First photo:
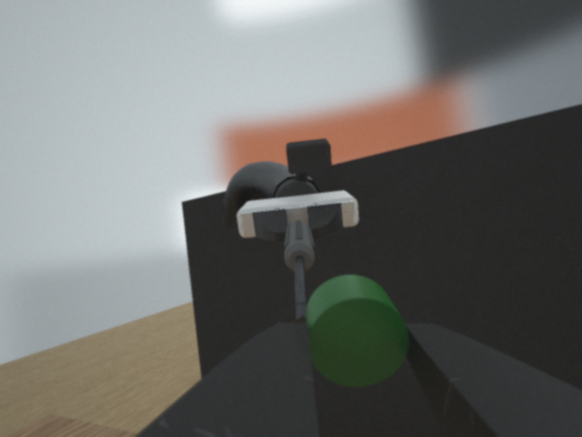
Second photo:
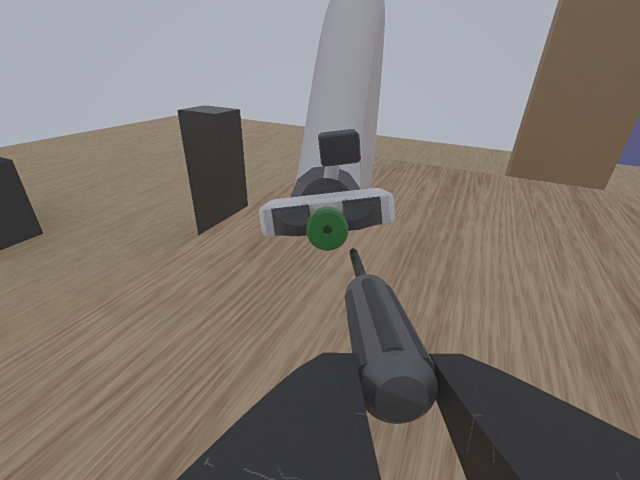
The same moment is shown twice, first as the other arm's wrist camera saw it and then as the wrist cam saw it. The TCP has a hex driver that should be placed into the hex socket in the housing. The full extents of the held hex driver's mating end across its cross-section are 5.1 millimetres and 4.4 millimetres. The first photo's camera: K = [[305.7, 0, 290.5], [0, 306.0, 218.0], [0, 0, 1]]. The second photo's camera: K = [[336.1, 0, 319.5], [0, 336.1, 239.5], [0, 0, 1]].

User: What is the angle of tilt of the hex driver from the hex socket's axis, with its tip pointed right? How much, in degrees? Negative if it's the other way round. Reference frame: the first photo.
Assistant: 0
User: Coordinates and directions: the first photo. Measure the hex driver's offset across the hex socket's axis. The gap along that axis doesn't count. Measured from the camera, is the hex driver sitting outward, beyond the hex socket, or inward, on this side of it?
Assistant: Outward
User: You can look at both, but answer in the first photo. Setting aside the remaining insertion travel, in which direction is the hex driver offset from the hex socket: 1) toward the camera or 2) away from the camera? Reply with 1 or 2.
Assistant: 2
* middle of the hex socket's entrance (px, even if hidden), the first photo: [347, 310]
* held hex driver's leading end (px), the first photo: [302, 322]
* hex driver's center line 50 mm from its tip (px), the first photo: [300, 268]
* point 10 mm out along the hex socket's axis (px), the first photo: [342, 295]
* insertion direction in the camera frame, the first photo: [-0.01, 0.22, -0.97]
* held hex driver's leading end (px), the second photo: [353, 252]
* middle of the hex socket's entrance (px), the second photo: [327, 230]
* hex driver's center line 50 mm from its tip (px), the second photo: [362, 281]
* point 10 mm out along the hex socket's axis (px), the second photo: [327, 233]
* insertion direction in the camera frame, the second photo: [0.01, -0.22, 0.98]
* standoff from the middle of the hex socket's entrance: 12.5 mm
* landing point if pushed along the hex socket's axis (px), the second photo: [351, 246]
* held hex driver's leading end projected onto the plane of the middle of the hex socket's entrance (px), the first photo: [303, 344]
